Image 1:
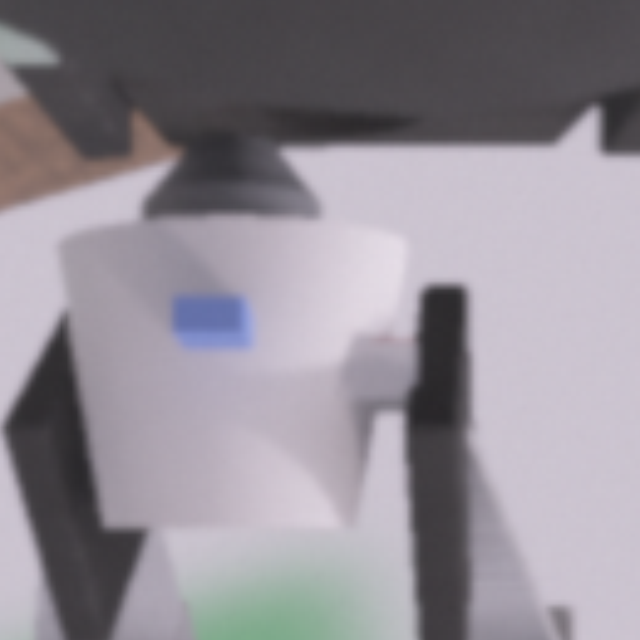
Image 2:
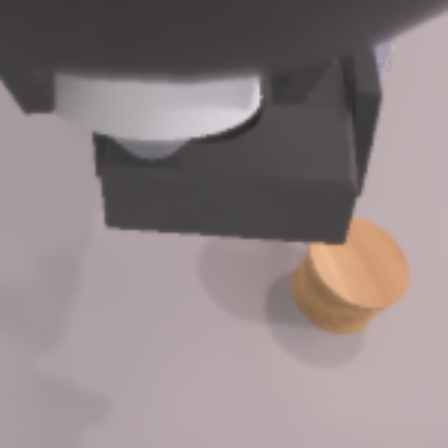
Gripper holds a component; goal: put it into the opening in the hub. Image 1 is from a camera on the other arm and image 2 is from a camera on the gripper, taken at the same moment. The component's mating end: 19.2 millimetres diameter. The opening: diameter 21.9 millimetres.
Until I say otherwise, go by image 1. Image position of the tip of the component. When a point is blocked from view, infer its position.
(232, 147)

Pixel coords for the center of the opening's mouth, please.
(310, 118)

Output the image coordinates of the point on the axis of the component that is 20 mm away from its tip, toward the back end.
(230, 332)

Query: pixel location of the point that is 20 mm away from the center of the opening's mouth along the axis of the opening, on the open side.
(311, 323)

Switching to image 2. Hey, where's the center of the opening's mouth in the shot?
(205, 101)

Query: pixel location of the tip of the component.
(152, 142)

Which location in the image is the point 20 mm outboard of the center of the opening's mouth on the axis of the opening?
(208, 15)

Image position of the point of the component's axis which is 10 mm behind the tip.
(151, 95)

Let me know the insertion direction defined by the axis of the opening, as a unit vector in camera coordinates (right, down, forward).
[0.03, 0.65, 0.76]

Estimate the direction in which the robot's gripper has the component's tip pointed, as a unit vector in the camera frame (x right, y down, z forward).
[0.01, 0.74, 0.67]

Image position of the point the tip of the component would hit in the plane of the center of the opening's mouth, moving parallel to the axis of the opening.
(152, 145)

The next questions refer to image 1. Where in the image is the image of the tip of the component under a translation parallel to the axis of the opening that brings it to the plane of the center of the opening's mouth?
(232, 140)

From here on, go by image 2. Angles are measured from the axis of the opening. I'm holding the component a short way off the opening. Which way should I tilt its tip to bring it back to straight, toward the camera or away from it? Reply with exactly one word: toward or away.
away

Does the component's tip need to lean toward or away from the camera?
It needs to lean away from the camera.

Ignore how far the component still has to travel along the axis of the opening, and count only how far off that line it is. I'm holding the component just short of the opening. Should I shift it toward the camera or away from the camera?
I should shift it away from the camera.

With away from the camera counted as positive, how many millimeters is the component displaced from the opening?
-11.6 mm
